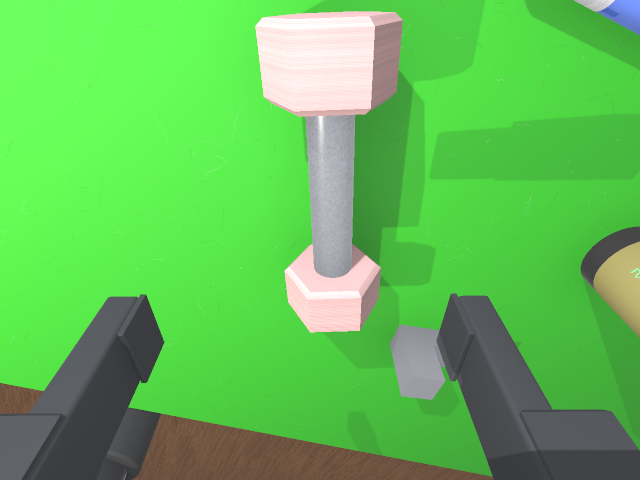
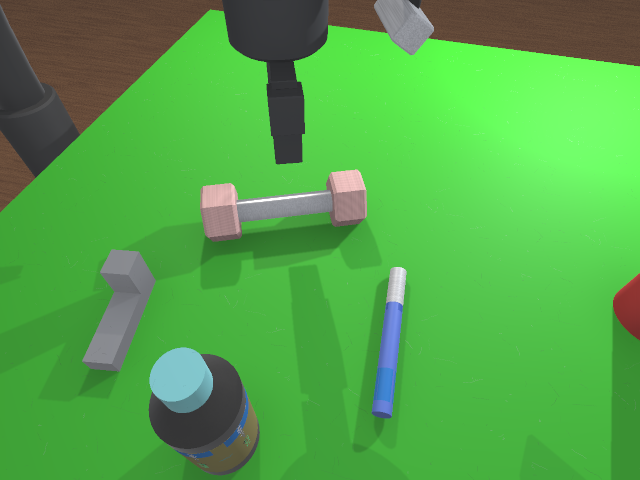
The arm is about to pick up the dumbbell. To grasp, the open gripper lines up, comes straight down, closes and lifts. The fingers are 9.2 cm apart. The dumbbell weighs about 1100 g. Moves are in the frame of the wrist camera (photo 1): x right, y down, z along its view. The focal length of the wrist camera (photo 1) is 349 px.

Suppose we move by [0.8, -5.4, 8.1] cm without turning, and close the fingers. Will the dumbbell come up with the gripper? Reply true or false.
true
